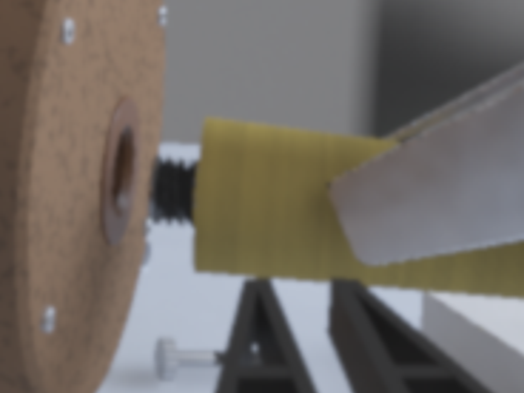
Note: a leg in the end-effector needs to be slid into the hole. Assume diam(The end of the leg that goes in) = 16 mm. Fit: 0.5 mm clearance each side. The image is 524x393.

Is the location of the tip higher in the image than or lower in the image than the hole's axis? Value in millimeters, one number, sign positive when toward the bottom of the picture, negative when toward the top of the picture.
3

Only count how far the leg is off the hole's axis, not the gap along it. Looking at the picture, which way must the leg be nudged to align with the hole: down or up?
Up

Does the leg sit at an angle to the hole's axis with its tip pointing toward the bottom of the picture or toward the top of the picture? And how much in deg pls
Down, 1 degree

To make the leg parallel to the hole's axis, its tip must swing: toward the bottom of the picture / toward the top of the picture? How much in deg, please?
Up, 1 degree

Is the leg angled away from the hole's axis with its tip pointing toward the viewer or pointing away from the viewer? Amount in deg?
Toward, 5 degrees

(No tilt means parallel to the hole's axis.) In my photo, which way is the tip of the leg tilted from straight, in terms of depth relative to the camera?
Toward the camera

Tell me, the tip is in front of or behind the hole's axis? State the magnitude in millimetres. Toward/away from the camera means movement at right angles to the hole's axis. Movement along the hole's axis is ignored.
Can't tell exactly from this view: probably between 2 mm in front and 10 mm behind. A closer look or another angle would help.

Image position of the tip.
[152, 188]

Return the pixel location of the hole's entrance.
[123, 170]

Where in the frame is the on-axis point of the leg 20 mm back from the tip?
[244, 198]

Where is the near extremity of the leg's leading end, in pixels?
[148, 188]

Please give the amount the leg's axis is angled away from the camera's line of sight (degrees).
84 degrees

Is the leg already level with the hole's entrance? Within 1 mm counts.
No

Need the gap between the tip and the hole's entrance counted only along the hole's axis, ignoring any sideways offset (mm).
6 mm

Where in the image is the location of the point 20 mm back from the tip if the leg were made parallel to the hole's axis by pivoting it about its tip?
[243, 200]

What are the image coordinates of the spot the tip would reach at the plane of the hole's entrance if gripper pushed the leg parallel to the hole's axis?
[123, 185]

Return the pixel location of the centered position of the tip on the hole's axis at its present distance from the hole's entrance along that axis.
[152, 174]
